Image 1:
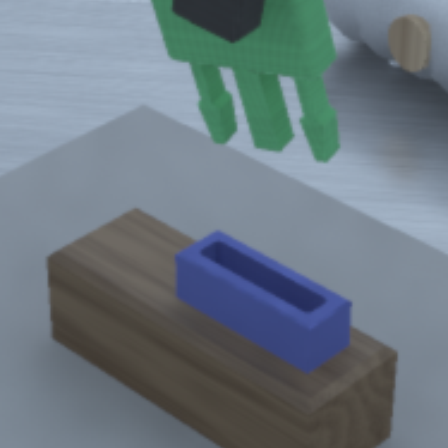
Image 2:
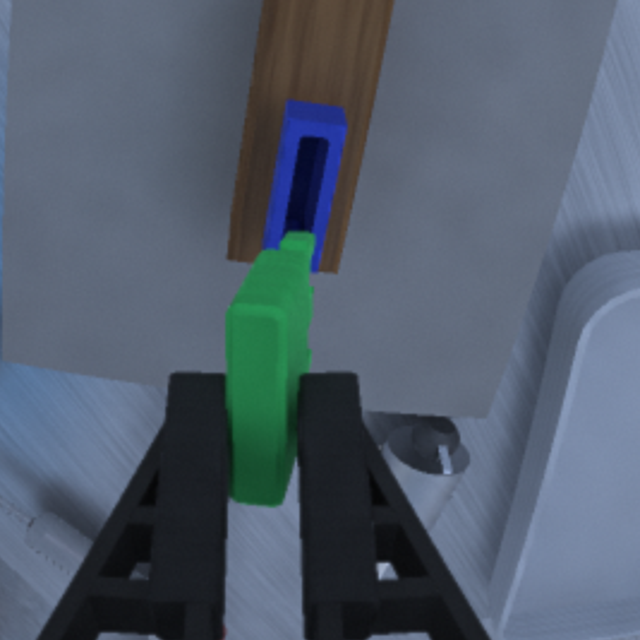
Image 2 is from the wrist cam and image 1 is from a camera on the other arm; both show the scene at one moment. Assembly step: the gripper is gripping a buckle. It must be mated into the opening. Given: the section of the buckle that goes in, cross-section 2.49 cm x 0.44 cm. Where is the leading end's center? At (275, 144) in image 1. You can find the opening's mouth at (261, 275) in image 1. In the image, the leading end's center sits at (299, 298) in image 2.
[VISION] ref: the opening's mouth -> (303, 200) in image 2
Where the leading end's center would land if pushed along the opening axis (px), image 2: (294, 214)
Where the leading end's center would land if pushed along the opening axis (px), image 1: (271, 286)
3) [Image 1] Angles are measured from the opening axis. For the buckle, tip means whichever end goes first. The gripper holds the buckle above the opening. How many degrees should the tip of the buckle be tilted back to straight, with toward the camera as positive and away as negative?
+3°
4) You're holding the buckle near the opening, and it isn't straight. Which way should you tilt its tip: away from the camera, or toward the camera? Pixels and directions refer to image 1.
toward
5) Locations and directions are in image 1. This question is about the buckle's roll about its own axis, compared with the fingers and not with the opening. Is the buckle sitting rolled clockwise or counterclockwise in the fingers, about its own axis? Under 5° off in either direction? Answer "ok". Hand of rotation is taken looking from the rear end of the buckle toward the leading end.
ok
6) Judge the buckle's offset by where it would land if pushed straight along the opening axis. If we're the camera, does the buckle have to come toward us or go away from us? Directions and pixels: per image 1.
away from us
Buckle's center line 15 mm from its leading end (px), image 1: (253, 66)
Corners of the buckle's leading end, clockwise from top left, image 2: (287, 231), (315, 233), (311, 362), (285, 360)
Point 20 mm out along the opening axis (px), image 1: (264, 177)
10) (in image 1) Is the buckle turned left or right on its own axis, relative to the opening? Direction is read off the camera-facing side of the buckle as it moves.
Right
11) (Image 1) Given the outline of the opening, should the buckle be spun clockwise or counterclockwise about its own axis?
Clockwise
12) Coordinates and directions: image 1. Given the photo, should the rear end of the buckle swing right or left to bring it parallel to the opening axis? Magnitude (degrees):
Right, 14°
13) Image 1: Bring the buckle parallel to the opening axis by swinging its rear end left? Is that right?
No
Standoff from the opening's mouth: 28.2 mm
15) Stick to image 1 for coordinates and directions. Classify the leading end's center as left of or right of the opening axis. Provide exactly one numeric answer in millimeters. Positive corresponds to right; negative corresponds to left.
1.7
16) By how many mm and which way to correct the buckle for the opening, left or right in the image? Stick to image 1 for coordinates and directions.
1.7 mm left
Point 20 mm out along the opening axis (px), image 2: (308, 256)
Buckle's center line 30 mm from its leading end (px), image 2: (264, 390)
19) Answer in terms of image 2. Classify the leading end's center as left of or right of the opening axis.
Left
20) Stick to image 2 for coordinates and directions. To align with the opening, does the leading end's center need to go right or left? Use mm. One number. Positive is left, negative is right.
-1.8
